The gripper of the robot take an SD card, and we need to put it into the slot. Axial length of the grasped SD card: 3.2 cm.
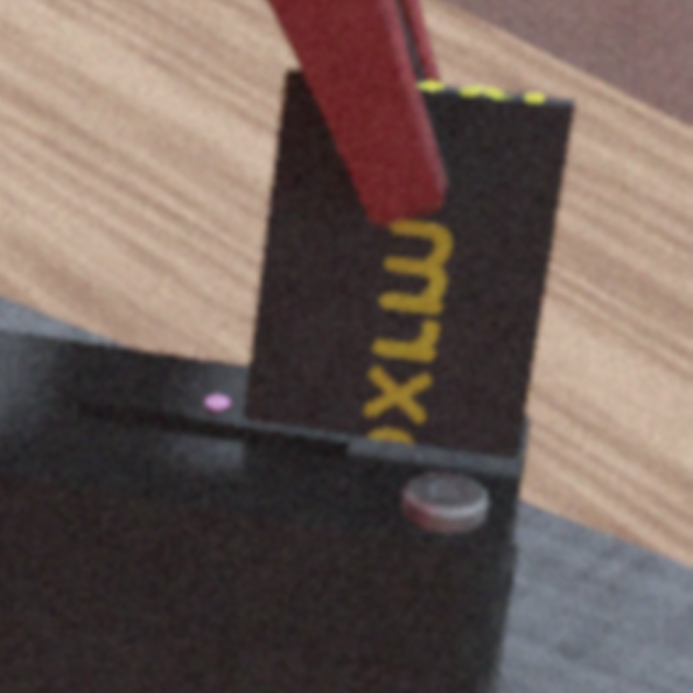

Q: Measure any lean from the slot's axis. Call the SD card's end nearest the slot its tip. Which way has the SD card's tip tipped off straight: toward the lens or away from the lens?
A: Toward the lens, by 10°.
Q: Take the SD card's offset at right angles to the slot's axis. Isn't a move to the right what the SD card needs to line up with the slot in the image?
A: No
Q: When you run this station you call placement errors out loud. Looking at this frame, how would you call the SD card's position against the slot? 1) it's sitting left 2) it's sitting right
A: 2
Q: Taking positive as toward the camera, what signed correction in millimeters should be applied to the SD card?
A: -2 mm
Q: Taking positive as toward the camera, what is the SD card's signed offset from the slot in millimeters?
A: +2 mm
